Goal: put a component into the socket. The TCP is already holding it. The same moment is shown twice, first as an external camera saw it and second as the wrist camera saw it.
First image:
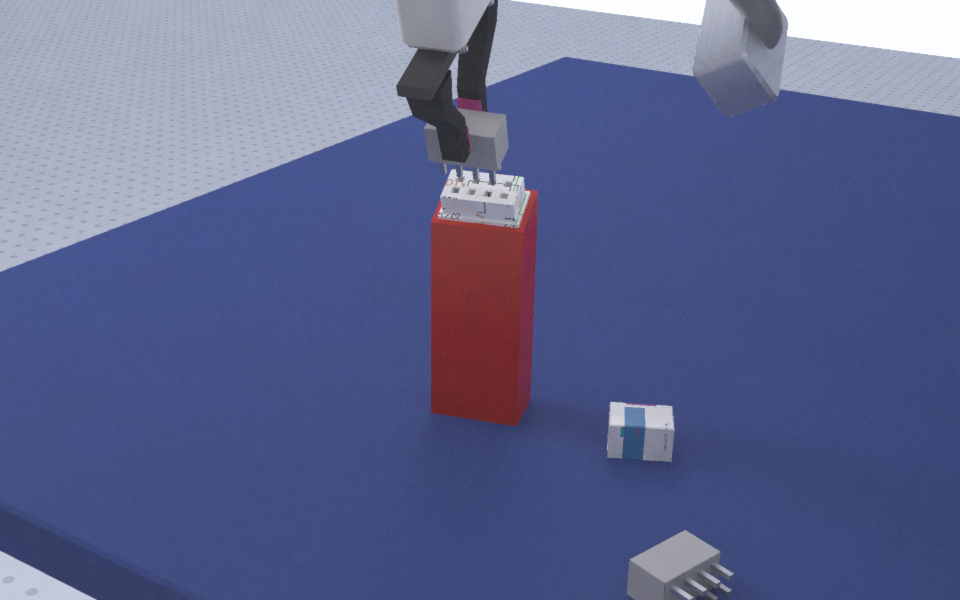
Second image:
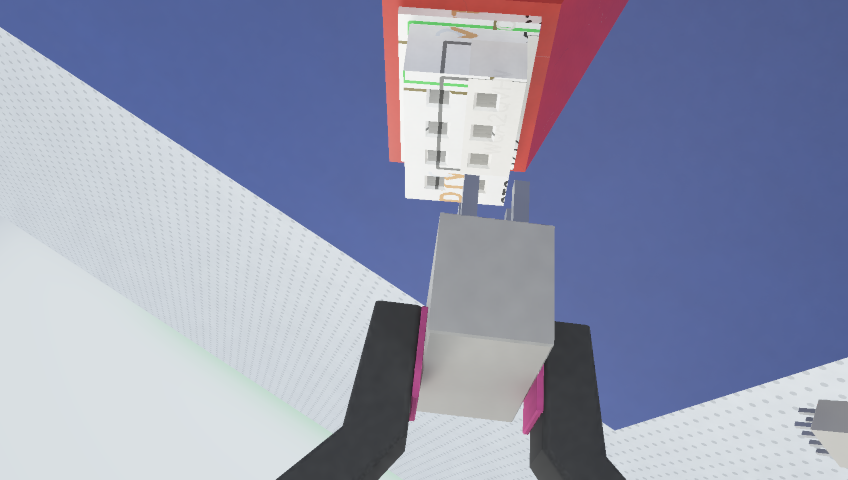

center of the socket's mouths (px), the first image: (482, 186)
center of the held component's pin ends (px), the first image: (471, 171)
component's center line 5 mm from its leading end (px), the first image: (469, 162)
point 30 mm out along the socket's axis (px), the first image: (475, 138)
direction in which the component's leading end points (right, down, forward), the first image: [0.09, 0.68, 0.73]
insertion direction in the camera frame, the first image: [0.10, 0.67, 0.73]
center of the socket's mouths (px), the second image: (458, 145)
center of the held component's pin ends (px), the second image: (485, 223)
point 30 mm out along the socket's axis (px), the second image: (447, 291)
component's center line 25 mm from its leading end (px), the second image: (477, 356)
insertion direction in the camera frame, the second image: [0.09, -0.85, 0.52]
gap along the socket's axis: 15 mm
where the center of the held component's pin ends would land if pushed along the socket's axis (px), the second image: (489, 156)
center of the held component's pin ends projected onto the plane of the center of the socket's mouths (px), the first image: (474, 194)
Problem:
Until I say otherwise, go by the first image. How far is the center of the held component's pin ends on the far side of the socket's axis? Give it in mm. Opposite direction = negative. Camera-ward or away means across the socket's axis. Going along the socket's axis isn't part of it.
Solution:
-5
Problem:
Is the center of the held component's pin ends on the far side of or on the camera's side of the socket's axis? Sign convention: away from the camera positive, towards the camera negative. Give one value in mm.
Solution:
-5
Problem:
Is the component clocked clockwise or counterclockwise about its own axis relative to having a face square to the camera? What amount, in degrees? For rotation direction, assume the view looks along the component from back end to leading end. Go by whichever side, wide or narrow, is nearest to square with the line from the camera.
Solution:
clockwise, 23 degrees
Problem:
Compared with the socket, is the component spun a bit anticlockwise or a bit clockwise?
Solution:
clockwise
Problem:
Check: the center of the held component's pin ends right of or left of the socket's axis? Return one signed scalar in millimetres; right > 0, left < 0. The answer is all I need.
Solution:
-4
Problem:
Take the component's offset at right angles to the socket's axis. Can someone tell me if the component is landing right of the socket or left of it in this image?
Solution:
It's landing left of it.
